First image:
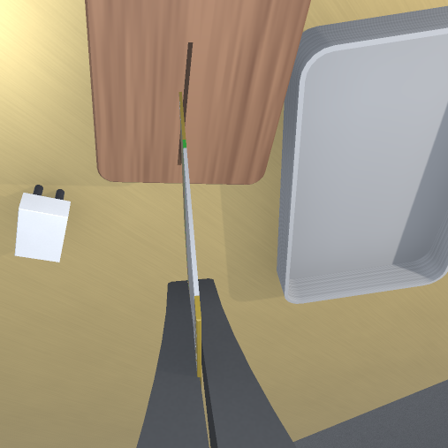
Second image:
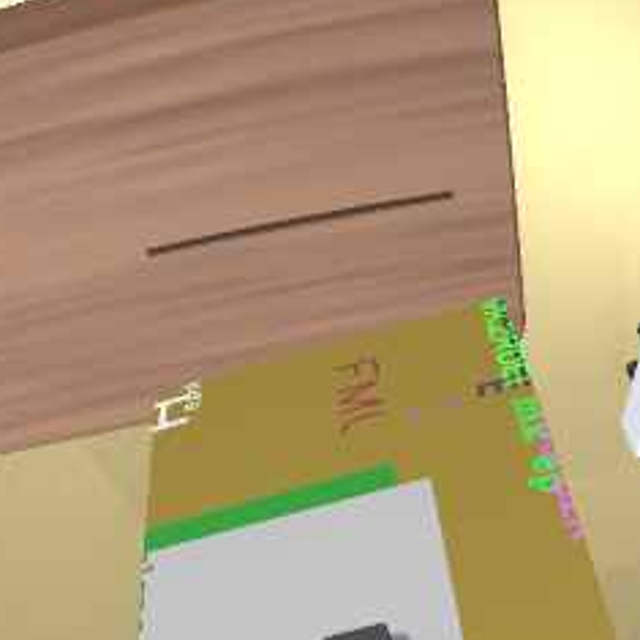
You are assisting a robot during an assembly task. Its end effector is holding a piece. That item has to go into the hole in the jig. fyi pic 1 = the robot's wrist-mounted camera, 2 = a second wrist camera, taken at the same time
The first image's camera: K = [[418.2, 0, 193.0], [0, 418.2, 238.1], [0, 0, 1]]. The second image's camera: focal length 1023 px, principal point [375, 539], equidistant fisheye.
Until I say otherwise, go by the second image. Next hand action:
Tilt the piece's tail end 2° toward the viewer, pivoting on its tip. Turn it 7° clockwise, as seen from its tail end. Shift the piece 2.4 mm to the left and 3.0 mm toward the viewer. Then slide it straight in.
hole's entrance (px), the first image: [184, 110]
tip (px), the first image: [183, 163]
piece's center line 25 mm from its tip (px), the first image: [186, 208]
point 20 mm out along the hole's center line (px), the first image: [188, 135]
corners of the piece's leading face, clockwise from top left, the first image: [179, 95], [181, 95], [186, 216], [183, 216]
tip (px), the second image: [325, 346]
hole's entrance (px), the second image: [298, 222]
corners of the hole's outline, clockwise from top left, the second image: [148, 248], [449, 190], [451, 199], [151, 257]
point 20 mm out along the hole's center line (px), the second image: [303, 279]
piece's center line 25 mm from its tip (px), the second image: [338, 460]
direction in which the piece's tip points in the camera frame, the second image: [-0.10, -0.73, 0.68]
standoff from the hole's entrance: 35.3 mm
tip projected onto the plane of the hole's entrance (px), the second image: [313, 235]
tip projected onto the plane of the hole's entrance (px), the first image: [176, 114]
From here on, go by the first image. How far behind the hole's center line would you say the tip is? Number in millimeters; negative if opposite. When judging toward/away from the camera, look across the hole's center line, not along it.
1.3
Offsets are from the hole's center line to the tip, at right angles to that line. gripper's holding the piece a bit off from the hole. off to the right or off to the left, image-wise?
to the left
